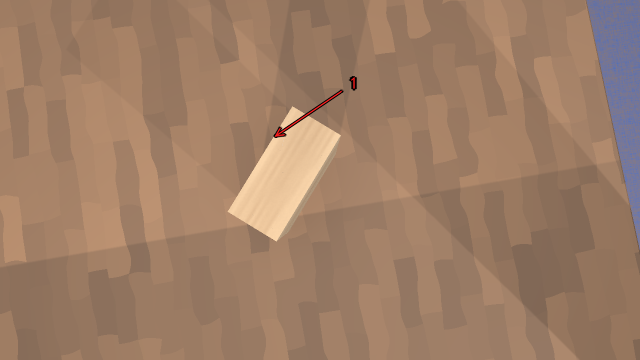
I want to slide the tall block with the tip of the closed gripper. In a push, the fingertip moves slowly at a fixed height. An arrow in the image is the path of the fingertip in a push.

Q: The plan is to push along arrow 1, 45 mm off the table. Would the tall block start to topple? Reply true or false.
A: false

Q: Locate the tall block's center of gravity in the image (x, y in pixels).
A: (290, 178)
